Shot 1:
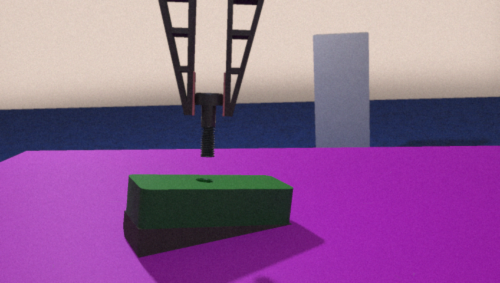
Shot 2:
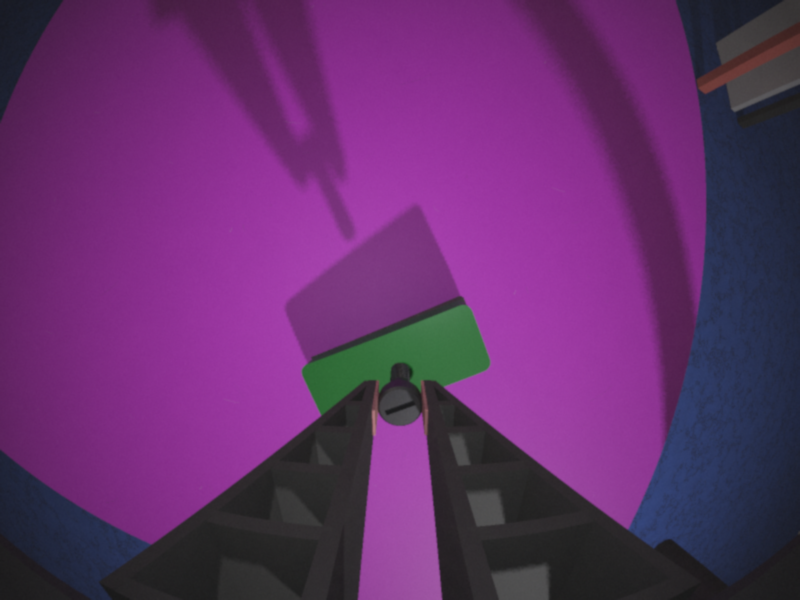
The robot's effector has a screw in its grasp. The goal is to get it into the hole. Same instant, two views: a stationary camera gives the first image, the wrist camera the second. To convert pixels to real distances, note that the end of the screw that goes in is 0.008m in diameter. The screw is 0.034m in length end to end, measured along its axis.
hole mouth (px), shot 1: (205, 180)
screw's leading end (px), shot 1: (207, 156)
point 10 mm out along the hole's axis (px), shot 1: (206, 162)
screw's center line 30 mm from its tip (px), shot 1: (208, 100)
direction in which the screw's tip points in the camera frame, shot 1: [-0.03, 1.00, 0.07]
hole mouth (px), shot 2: (402, 372)
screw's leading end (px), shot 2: (400, 370)
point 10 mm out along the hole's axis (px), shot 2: (400, 379)
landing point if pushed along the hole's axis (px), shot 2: (402, 361)
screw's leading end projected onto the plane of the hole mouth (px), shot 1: (205, 182)

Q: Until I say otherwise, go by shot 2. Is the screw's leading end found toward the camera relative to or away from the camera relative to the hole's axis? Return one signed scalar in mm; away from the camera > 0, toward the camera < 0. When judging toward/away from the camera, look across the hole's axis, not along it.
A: -5.1

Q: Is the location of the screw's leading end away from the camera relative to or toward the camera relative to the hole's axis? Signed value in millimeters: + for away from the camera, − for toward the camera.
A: -5.1

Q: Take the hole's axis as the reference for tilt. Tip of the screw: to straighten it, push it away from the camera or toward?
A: Away

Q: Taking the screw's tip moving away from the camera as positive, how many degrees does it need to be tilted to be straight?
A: 4°

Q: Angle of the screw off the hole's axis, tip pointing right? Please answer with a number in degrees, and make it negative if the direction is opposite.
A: -5

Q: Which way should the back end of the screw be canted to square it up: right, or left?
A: It should be canted left.

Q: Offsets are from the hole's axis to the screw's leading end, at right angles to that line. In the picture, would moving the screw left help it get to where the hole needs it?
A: No

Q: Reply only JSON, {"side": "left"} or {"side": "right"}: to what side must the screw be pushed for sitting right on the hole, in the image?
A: {"side": "right"}
